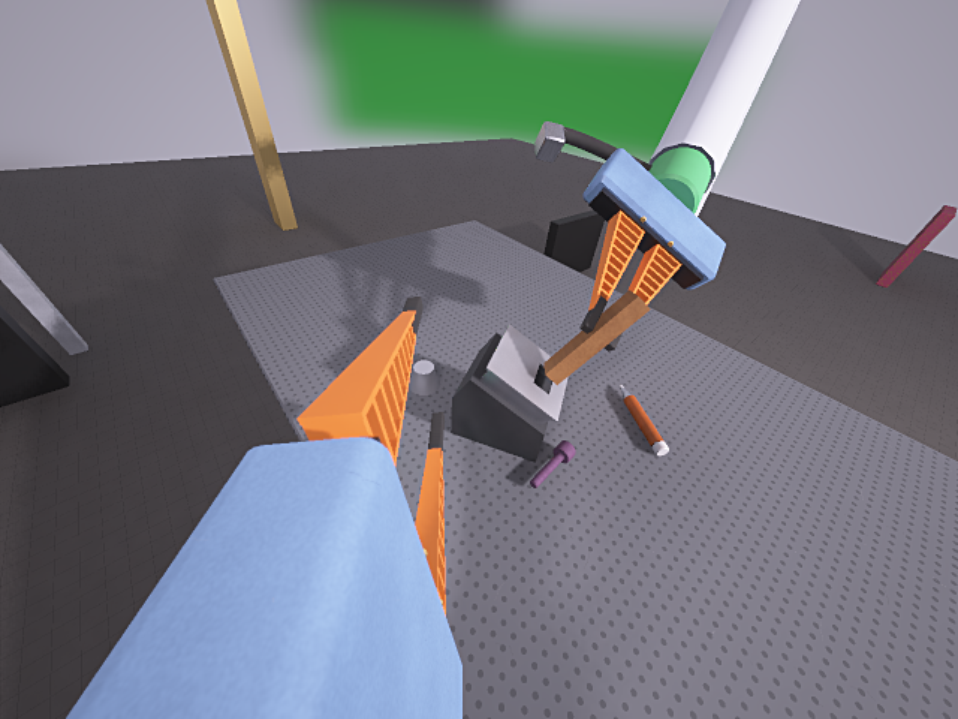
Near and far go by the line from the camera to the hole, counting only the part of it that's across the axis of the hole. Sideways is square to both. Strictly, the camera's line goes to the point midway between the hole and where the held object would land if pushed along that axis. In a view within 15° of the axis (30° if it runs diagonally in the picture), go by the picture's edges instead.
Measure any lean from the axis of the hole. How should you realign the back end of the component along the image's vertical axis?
Tilt it down

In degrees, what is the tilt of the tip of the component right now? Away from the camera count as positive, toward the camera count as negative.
-22°

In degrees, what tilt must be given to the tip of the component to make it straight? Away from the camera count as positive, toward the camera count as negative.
+22°
